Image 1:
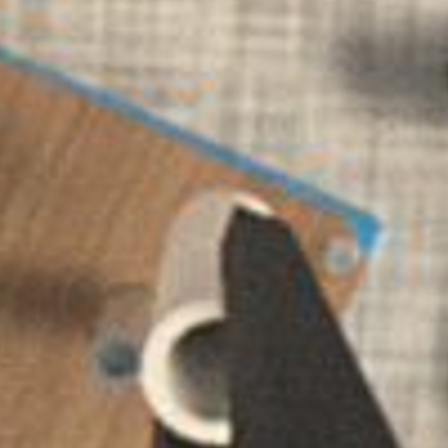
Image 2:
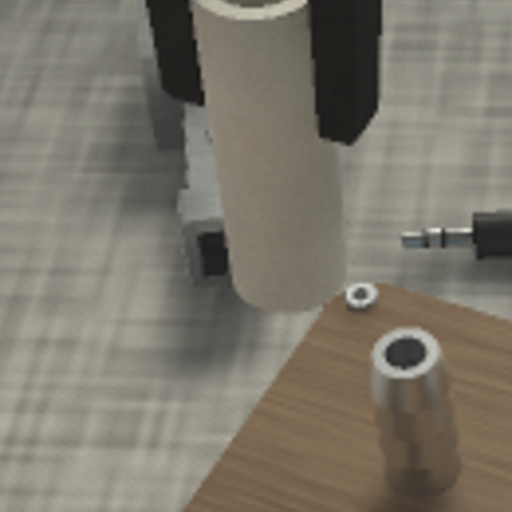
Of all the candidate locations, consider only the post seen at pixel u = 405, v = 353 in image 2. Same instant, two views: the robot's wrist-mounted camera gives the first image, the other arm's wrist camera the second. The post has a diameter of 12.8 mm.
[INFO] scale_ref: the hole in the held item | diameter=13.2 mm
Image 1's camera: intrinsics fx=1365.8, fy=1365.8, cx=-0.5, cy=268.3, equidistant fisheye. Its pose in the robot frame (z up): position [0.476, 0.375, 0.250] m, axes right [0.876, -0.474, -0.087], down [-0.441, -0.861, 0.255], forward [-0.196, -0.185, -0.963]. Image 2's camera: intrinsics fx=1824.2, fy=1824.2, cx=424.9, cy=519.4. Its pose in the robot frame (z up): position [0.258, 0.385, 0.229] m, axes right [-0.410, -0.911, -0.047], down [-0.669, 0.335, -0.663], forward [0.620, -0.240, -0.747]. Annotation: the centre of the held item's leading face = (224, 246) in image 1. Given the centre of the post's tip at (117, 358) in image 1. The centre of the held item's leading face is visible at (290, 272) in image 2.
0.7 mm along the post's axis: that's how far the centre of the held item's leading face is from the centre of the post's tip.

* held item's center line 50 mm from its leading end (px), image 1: (219, 358)
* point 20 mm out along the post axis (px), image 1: (104, 396)
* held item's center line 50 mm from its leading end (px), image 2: (259, 5)
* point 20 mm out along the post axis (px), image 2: (390, 258)
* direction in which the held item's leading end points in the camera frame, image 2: [0.02, 0.60, 0.80]
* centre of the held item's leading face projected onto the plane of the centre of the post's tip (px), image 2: (290, 276)
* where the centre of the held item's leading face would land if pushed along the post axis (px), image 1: (224, 245)
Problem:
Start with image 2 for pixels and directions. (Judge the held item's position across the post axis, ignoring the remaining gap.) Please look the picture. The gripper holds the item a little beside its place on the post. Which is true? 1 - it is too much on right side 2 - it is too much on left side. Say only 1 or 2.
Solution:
2
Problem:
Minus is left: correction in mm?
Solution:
14.9 mm
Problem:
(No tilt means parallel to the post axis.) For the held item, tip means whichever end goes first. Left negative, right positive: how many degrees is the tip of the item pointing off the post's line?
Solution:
-4°
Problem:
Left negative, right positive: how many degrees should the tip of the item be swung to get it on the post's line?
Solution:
4°
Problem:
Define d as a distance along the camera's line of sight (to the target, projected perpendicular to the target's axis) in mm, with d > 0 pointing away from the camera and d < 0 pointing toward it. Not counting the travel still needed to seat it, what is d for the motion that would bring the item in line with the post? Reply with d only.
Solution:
-20.1
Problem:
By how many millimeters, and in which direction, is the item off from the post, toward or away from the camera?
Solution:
20.1 mm away from the camera
